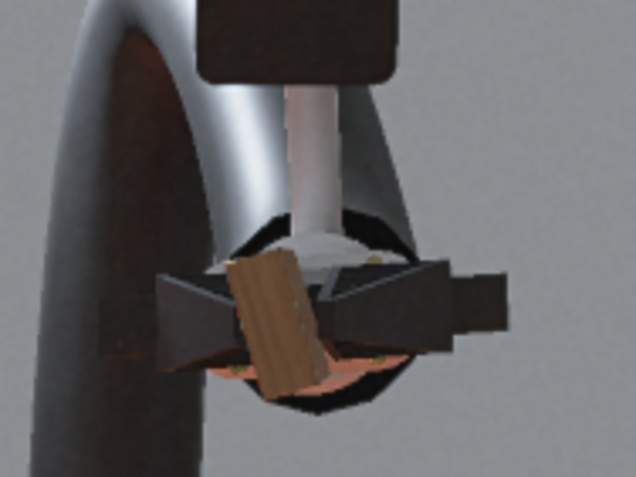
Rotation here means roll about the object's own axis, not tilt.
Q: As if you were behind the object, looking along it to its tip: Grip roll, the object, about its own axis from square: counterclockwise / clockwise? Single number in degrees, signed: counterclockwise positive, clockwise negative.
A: -14.8
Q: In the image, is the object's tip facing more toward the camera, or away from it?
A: toward
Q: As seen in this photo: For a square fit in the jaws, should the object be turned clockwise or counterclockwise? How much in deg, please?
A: clockwise, 14.8°
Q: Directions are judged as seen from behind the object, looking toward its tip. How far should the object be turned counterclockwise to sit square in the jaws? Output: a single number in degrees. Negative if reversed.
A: 14.8
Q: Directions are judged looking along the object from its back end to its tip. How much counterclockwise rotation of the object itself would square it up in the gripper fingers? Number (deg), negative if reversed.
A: 14.8
